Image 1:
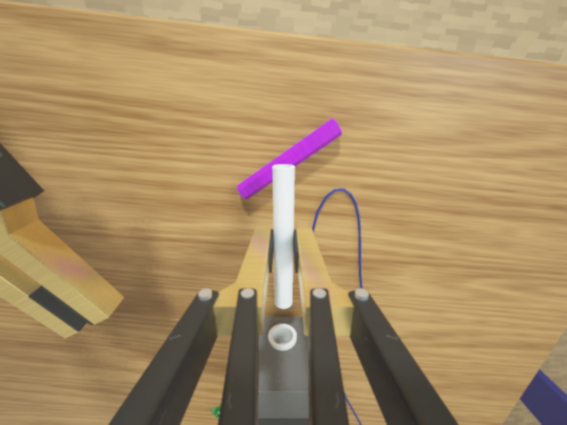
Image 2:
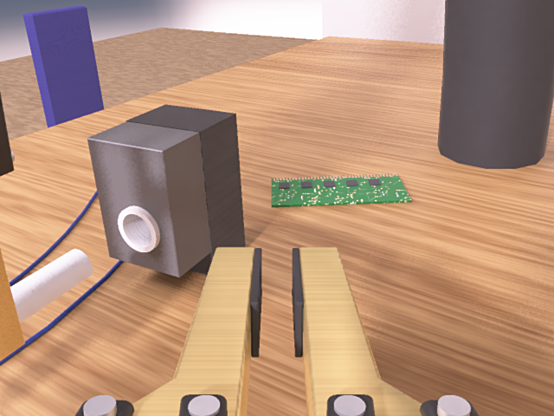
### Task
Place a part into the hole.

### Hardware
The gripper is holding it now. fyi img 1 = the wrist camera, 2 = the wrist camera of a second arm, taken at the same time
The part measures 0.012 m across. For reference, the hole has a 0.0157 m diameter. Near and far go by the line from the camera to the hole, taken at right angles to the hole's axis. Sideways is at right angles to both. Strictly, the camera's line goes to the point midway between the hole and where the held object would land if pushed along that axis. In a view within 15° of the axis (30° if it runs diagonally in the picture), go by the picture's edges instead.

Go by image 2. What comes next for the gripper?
It's lined up and straight, so slide it straight in.
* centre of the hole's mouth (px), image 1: [282, 335]
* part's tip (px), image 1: [283, 302]
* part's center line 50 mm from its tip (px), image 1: [283, 235]
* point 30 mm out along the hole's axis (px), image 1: [282, 302]
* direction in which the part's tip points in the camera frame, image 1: [0.00, 0.94, 0.35]
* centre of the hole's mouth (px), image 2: [136, 230]
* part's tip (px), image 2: [80, 263]
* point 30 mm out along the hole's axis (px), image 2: [84, 264]
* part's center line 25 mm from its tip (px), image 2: [27, 297]
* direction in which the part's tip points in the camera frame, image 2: [0.48, -0.40, 0.78]
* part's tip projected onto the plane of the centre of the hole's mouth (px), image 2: [135, 228]
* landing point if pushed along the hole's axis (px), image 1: [283, 336]
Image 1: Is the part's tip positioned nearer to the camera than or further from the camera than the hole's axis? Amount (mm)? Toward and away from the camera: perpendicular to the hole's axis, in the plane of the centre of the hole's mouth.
nearer, 0.8 mm
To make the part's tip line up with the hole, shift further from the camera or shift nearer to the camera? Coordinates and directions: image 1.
further
